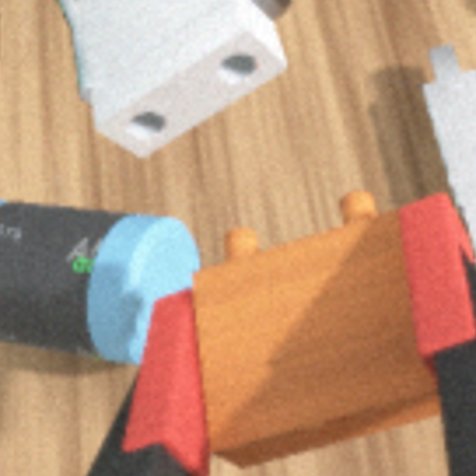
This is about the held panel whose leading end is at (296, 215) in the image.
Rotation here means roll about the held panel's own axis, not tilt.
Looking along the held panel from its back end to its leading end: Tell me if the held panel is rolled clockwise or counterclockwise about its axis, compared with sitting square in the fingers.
clockwise

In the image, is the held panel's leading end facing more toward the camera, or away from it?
away
